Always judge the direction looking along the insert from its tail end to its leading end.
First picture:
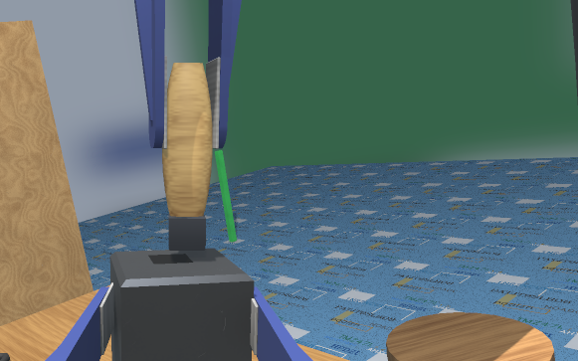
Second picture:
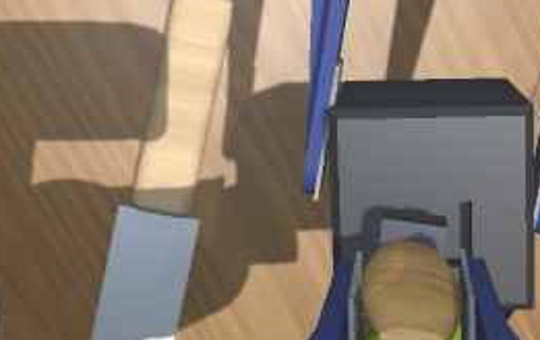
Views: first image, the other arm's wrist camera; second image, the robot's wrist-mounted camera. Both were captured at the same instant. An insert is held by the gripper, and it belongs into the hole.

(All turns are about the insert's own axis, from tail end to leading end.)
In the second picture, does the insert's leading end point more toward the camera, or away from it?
Away
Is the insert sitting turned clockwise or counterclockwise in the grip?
Clockwise
